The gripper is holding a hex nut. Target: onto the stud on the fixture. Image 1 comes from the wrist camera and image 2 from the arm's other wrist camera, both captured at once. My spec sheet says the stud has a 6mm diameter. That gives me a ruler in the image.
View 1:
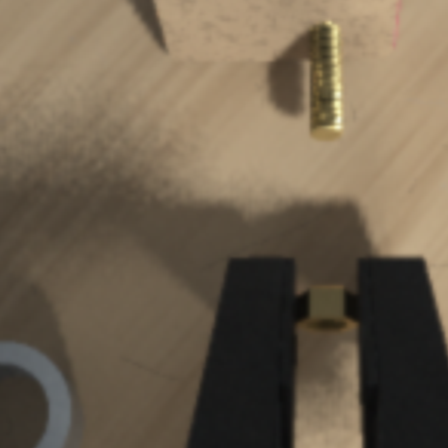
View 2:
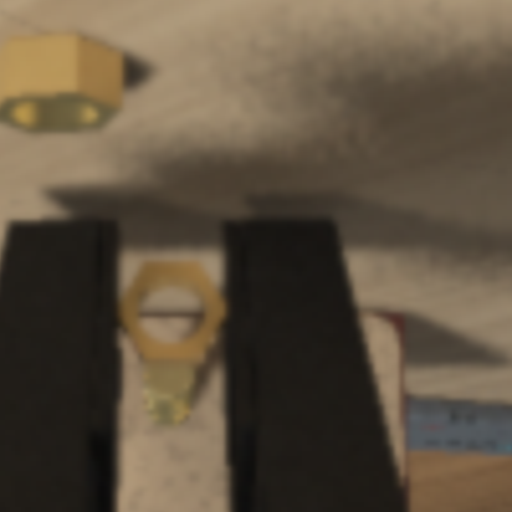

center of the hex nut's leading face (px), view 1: (326, 295)
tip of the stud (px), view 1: (326, 134)
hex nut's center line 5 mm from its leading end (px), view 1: (327, 324)
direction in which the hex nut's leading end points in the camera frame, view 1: [0.00, -0.96, 0.28]
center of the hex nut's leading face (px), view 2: (171, 320)
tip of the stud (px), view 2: (169, 374)
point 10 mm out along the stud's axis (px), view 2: (169, 357)
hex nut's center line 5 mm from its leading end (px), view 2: (171, 309)
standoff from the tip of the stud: 29.3 mm
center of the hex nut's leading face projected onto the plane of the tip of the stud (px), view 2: (171, 374)
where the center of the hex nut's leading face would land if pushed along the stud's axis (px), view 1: (325, 134)

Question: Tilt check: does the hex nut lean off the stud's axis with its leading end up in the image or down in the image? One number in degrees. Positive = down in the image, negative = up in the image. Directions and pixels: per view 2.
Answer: 0

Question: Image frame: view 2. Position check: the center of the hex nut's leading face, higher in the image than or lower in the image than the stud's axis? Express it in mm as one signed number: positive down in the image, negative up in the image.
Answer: 0.0
